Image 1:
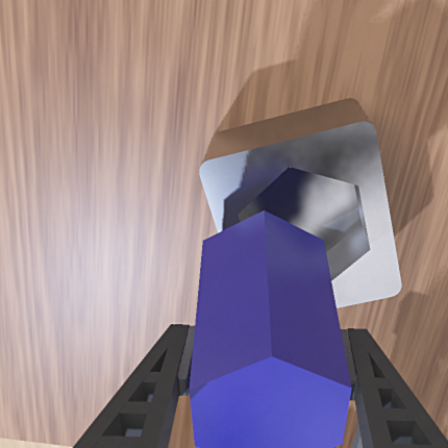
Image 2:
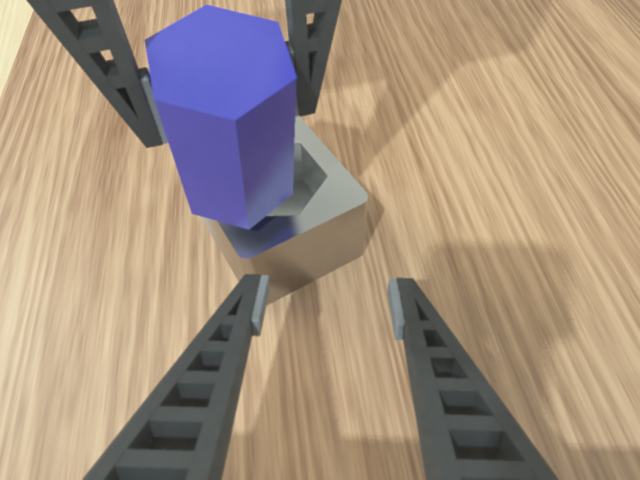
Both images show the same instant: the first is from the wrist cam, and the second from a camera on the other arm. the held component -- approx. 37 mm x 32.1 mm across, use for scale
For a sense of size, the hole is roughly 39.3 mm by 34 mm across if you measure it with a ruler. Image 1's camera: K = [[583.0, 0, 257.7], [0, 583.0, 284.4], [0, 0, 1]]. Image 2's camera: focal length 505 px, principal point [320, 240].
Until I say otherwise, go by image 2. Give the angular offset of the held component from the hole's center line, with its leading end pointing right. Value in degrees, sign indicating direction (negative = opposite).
-3
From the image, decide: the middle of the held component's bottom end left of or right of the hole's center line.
left
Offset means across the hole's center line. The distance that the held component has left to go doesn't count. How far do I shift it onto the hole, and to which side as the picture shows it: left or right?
11.2 mm to the right
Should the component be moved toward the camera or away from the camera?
away from the camera
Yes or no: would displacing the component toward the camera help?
No
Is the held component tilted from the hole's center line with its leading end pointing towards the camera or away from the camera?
away
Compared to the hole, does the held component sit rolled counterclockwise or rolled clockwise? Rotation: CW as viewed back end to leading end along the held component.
clockwise
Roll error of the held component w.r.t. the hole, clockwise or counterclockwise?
clockwise
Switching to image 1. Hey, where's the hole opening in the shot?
[304, 232]
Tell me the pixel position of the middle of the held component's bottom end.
[262, 267]
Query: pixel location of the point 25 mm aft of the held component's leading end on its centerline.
[265, 331]
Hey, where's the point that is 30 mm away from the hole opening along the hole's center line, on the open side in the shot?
[310, 282]
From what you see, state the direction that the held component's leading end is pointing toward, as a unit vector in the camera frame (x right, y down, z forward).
[-0.02, -0.64, 0.77]
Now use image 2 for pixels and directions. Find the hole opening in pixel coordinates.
[271, 177]
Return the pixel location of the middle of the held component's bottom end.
[237, 179]
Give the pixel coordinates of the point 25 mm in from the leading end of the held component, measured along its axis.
[230, 130]
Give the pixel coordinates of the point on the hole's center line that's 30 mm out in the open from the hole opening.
[260, 108]
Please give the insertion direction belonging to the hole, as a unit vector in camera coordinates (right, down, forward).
[0.03, 0.59, 0.80]
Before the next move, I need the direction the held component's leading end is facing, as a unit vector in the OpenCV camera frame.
[-0.07, 0.44, 0.89]
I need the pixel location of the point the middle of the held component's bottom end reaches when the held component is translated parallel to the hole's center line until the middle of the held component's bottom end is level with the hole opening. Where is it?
[242, 199]
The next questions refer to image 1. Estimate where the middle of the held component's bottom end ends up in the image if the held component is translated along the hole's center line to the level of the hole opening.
[263, 253]
